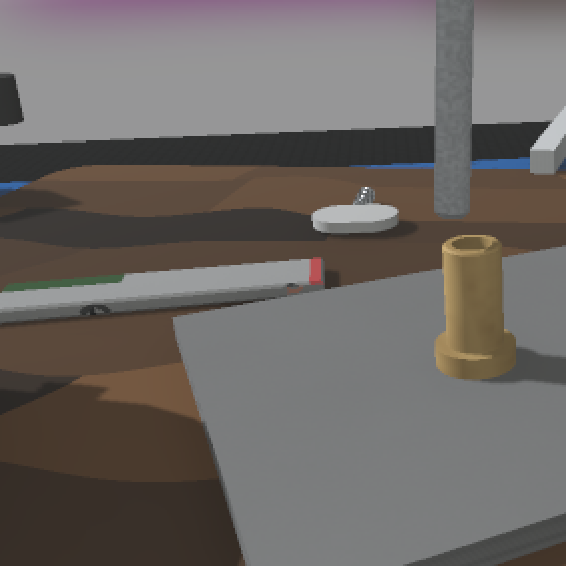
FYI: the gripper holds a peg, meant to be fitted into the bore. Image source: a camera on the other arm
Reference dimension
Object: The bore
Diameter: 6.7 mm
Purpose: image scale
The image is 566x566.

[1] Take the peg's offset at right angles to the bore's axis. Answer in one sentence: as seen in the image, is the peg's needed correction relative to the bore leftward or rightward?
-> Its needed correction is rightward.
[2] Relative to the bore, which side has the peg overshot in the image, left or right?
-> Left
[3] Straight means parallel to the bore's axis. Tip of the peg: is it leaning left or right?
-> Left.
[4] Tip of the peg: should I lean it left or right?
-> Right.
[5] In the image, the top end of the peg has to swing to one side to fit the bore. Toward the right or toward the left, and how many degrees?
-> Toward the left, 3°
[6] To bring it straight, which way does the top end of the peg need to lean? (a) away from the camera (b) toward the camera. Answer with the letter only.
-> b
